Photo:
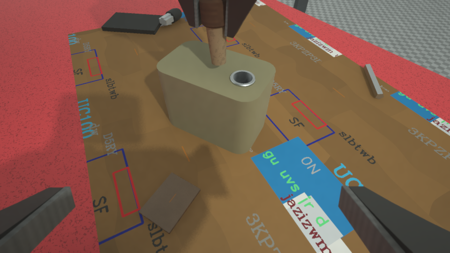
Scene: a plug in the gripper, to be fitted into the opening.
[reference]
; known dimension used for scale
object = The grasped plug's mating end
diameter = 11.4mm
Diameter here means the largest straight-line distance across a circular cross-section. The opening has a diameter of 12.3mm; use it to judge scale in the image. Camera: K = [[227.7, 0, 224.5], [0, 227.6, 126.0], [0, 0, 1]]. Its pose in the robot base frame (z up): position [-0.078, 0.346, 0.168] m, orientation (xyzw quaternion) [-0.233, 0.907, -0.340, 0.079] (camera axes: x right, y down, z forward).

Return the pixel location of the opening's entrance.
(242, 77)

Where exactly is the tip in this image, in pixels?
(218, 62)

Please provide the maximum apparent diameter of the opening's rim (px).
20 px

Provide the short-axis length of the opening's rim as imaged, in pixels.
12 px

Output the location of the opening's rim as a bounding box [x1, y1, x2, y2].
[233, 71, 252, 83]

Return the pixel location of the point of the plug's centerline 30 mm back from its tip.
(214, 11)

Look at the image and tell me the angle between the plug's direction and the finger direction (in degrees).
12.1°

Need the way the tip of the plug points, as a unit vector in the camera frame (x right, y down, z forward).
[0.05, 0.74, 0.67]

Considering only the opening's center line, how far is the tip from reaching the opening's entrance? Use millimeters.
6 mm

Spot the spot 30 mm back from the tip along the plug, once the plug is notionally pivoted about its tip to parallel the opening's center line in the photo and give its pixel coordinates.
(218, 13)

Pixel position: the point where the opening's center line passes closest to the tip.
(243, 69)

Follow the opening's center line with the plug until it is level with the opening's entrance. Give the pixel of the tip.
(218, 69)

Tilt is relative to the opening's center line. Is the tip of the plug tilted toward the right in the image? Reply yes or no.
yes

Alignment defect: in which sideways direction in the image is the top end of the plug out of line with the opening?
Left

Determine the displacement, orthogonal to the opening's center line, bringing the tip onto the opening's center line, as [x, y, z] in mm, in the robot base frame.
[-17.2, -0.2, 0.0]

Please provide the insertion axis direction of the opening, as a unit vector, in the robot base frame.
[0.00, 0.00, -1.00]

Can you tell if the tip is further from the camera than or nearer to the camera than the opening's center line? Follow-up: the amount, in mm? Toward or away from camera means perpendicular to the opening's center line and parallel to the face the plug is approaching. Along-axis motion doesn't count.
Further, 7 mm

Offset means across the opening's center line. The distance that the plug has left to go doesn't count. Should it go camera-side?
Yes.

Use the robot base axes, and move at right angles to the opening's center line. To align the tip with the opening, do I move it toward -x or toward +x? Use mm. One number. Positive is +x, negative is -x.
-17

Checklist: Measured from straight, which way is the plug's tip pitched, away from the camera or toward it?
The tip is pitched 6.6° toward the camera.

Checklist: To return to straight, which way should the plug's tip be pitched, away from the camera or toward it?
The tip should be pitched 6.6° away from the camera.

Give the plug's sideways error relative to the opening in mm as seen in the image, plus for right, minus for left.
-16 mm

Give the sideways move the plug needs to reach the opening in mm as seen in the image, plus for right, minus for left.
+16 mm
